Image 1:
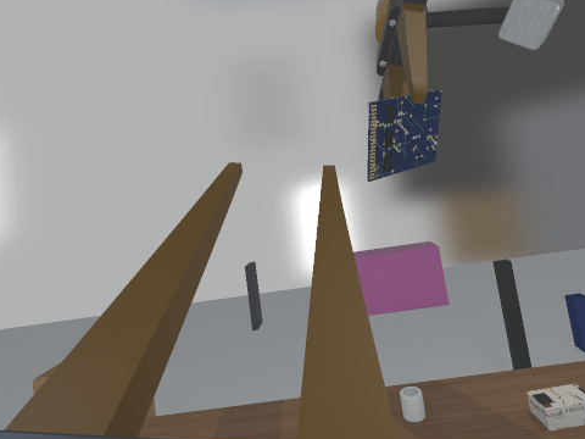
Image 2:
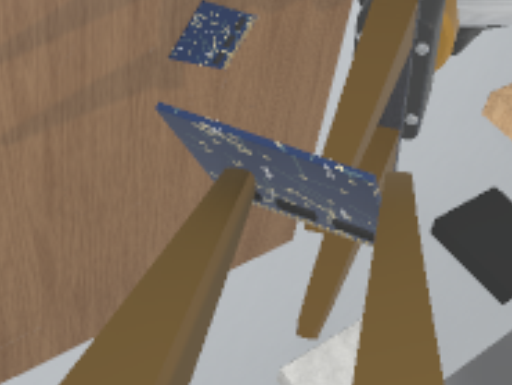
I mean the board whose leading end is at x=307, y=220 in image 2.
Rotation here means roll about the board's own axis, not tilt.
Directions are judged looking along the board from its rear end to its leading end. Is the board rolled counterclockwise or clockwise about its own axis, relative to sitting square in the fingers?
Clockwise
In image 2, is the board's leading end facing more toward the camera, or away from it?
Away
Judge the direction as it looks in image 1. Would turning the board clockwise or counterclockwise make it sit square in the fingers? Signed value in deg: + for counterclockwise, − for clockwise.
-18
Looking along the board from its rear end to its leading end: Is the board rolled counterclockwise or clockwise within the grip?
Clockwise
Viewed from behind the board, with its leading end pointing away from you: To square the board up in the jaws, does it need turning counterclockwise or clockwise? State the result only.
Counterclockwise
